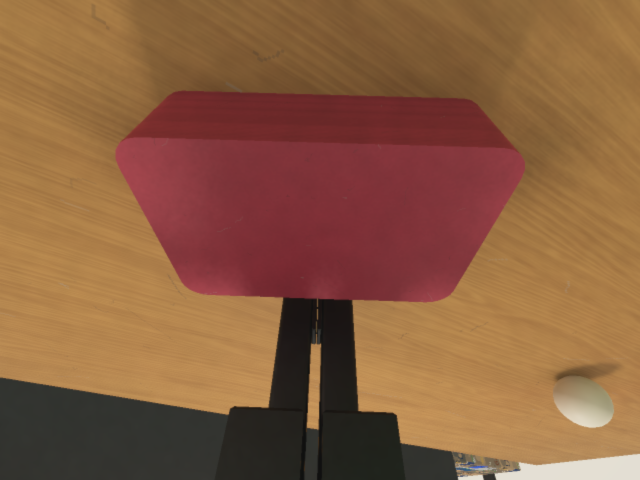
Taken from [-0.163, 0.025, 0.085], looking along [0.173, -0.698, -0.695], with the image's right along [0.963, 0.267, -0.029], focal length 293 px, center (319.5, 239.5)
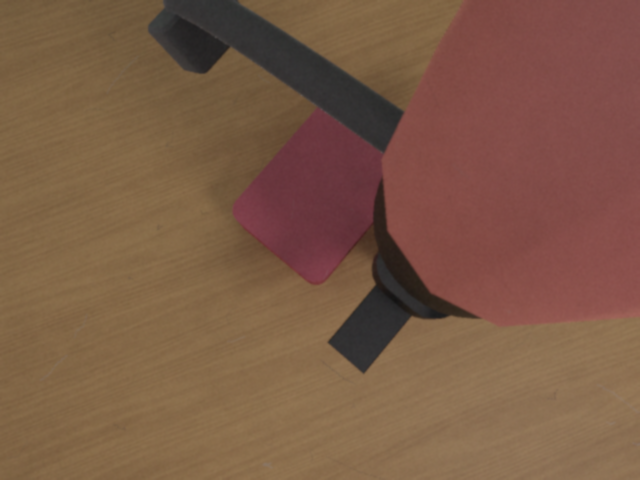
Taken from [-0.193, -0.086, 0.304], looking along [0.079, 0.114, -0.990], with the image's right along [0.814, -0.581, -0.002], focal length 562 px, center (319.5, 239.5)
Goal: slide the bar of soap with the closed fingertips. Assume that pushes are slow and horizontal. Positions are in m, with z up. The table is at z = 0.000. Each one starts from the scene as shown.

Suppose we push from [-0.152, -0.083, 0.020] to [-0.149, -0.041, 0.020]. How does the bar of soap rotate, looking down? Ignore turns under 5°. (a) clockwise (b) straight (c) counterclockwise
b

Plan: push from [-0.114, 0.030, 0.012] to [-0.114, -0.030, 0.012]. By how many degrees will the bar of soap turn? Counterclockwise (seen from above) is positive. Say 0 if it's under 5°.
-34

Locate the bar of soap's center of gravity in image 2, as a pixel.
[330, 186]

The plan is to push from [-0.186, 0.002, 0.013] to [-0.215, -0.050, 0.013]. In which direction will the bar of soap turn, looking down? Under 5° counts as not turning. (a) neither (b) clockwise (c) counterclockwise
c

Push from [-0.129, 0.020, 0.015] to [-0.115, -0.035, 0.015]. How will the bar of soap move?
It slides, and turns clockwise by about 40° (seen from above).

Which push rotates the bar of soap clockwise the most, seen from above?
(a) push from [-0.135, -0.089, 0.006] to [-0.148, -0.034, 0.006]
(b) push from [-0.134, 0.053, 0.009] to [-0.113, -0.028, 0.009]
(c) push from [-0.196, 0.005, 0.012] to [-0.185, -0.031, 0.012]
(b)
